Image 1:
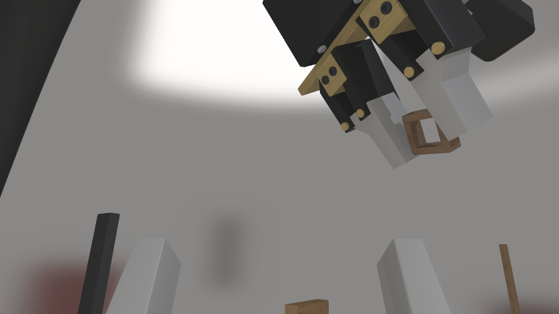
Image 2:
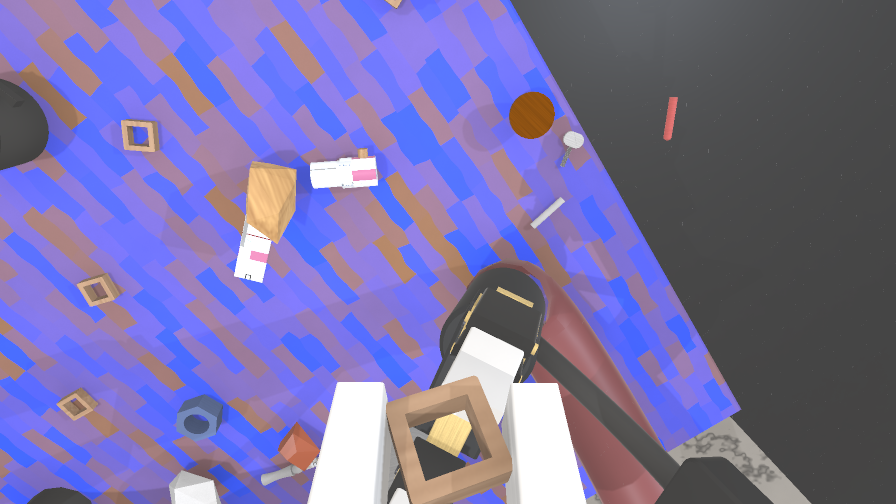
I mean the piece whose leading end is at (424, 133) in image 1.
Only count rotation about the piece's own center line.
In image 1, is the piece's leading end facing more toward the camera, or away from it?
Toward
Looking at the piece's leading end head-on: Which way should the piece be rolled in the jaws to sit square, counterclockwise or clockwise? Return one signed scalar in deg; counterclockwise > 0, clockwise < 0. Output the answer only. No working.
+19.7
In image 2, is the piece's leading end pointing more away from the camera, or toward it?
Away
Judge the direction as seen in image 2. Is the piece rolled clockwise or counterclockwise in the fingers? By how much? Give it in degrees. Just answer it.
Counterclockwise, 19.7°
